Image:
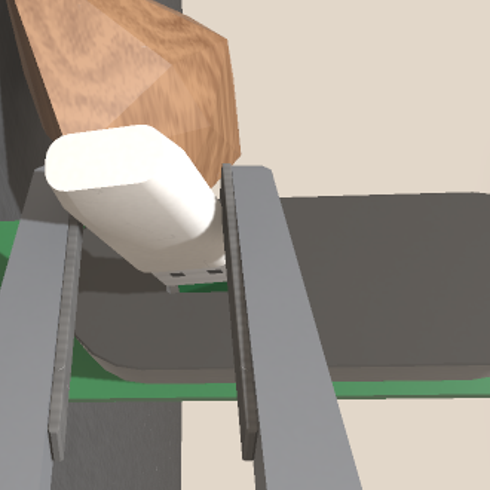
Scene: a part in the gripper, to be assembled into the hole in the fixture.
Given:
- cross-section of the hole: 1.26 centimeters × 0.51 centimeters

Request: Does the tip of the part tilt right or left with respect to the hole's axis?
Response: right
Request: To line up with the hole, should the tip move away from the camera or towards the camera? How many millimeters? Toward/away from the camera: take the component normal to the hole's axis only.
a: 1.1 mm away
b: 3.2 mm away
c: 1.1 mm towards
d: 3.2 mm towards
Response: a
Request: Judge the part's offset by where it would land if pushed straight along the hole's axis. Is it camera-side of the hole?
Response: Yes.
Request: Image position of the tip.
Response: (206, 268)
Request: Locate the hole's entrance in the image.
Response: (207, 275)
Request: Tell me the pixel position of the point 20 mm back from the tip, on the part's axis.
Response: (166, 225)
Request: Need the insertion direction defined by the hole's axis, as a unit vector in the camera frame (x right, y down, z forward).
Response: [0.08, 0.34, 0.94]
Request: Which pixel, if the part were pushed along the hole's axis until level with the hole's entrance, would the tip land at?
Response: (207, 282)
